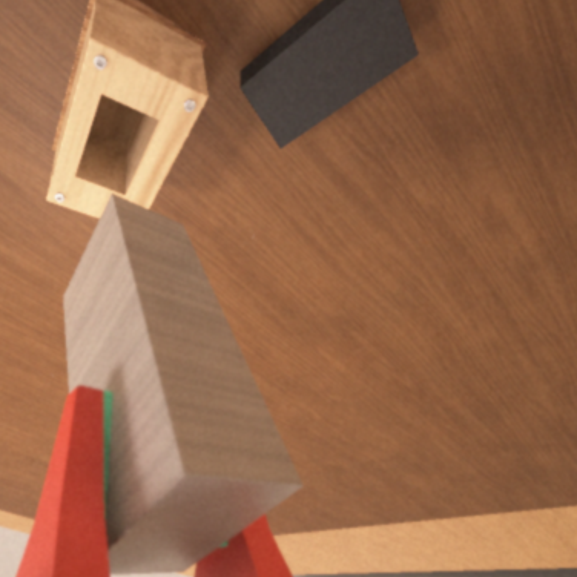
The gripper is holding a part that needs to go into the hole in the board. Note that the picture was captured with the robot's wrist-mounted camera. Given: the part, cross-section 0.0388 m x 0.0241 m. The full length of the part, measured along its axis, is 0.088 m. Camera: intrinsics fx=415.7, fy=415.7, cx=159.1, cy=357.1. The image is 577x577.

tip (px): (120, 261)
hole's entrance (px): (114, 150)
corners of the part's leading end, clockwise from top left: (111, 192), (182, 224), (127, 315), (63, 296)
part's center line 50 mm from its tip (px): (147, 378)
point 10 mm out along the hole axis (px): (113, 164)
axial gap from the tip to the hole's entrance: 76.6 mm
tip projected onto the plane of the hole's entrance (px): (126, 126)
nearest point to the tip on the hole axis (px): (105, 283)

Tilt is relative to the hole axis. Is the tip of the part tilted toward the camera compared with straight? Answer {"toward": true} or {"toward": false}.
{"toward": false}

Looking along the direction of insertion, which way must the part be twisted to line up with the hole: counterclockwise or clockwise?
counterclockwise

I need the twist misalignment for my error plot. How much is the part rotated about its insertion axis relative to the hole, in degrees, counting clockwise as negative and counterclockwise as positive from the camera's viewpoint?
-6°

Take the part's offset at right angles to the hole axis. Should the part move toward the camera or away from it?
away

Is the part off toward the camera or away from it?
toward

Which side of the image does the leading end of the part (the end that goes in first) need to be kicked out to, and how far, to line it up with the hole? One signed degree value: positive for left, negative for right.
-9°

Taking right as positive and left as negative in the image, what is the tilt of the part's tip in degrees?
-9°
